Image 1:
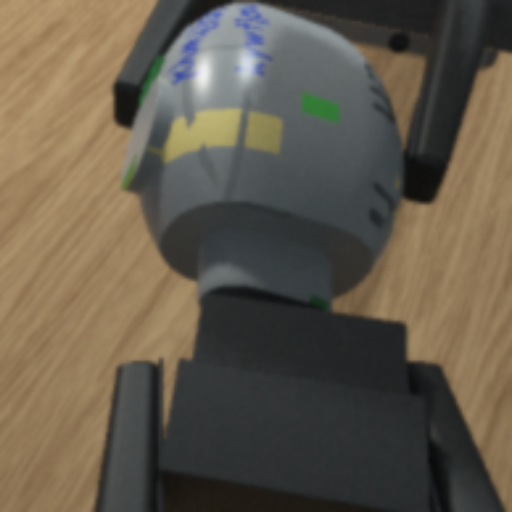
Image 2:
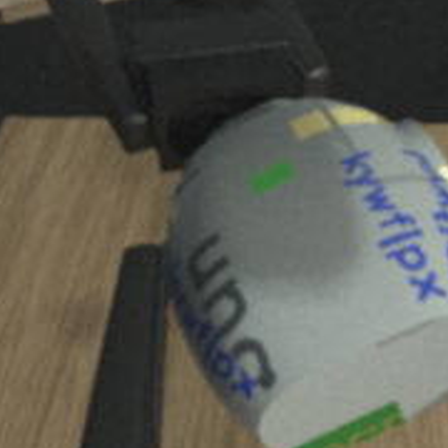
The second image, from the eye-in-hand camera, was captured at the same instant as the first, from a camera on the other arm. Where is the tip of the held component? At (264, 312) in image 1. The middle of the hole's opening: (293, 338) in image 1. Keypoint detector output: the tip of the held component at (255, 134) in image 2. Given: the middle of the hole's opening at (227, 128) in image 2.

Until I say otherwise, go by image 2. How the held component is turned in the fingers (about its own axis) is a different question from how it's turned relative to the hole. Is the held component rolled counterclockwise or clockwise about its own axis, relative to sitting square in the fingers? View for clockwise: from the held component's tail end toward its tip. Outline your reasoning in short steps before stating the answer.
Across its tip, its midline runs from (208, 156) to (301, 111)
Square in the fingers, that would run from (204, 142) to (303, 125)
So it's rolled about 22° counterclockwise
=> counterclockwise
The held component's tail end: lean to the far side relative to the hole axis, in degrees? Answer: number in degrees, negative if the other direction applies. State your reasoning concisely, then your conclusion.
Tip at (255, 134)
50 mm back along its center line: (374, 377)
If it were straight, that would be at (346, 383)
The difference has a component of 4.7 px to the far side
At about 3.87 px/mm, that's 4.7 / 3.87 = 1.2 mm
Its tail end leans asin(1.2 / 50) = 1° that way, so its tip points to the near side
=> 1
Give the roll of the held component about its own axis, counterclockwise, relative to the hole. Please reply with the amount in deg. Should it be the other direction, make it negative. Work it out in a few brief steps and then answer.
Across its tip, its midline runs from (208, 156) to (301, 111)
Matched to the hole, that would run from (204, 143) to (303, 125)
So it's rolled about 21° counterclockwise
=> 21
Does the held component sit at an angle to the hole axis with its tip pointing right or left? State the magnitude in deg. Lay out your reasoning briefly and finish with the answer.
Tip at (255, 134)
50 mm back along its center line: (374, 377)
If it were straight, that would be at (346, 383)
The difference has a component of 28.7 px right
At about 7.95 px/mm, that's 28.7 / 7.95 = 3.6 mm
Its tail end leans asin(3.6 / 50) = 4° that way, so its tip points left
=> left, 4°
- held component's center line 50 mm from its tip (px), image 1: (269, 73)
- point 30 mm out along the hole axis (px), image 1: (306, 174)
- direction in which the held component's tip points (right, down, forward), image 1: [-0.10, 0.81, -0.57]
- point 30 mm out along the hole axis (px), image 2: (266, 249)
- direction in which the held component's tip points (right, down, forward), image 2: [-0.27, -0.60, 0.75]
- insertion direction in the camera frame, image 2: [-0.19, -0.61, 0.77]
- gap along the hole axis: 3.2 mm
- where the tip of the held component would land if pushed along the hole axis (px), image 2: (251, 123)
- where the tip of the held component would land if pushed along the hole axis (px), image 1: (261, 332)
